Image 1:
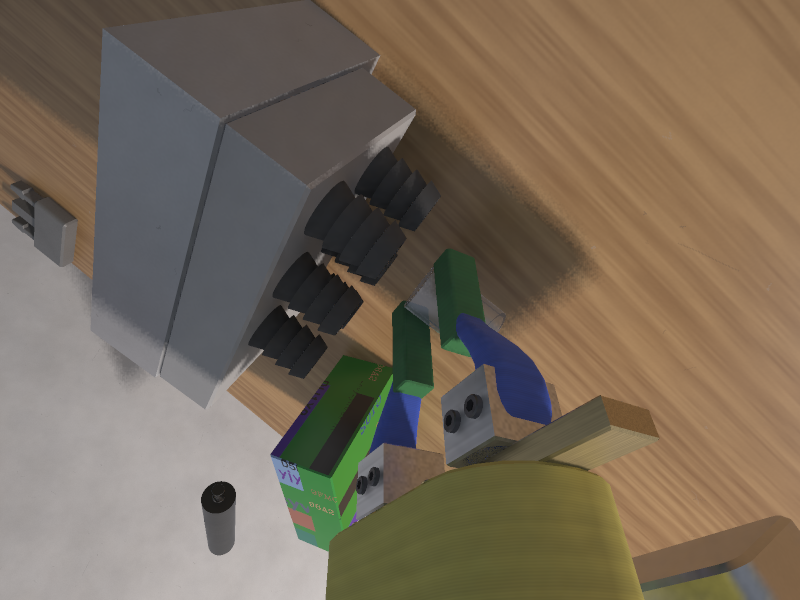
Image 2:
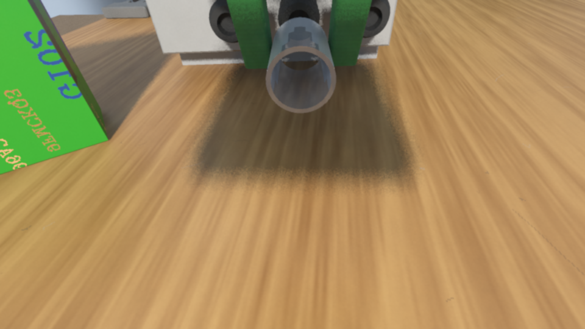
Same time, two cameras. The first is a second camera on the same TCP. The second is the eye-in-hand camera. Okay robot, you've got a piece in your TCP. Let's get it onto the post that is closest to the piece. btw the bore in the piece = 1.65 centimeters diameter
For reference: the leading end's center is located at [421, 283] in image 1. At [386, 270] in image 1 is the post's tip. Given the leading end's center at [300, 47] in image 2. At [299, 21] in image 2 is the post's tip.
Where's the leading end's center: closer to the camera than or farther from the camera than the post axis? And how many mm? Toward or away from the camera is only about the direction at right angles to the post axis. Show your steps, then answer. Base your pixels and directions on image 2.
Image 2: leading end at [300, 47], post at [299, 21]
Image 1: leading end at [421, 283], post at [386, 270]
Let g be the gap along the axis, d the offset away from image 2's camera, and s the offset to the right in image 2
s ≈ 0.0 mm
In image 2 it looks 8.0 mm out along the axis: 0.24 g + 0.97 d = 8.0
In image 1 it looks 11.9 mm out along the axis: 1.0 g + 0.02 d - 0.01 s = 11.9
Solving: g = 11.8 mm, d = 5.3 mm
Answer: farther, 5.3 mm
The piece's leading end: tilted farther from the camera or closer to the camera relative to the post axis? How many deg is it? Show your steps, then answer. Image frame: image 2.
If it were straight, the piece would be seen about 18° from end-on
It's seen about 18° from end-on
Its tail end leans 18 - 18 = 0°
Answer: 0°
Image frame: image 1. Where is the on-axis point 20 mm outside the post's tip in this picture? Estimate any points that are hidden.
[434, 307]
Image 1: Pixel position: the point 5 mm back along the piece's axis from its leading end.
[432, 292]
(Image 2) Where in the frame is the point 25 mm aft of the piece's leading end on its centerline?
[300, 77]
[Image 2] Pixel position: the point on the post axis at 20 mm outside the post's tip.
[299, 38]
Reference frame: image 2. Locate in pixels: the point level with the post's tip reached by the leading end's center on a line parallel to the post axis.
[299, 36]
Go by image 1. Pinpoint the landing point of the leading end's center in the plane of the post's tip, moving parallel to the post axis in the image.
[392, 262]
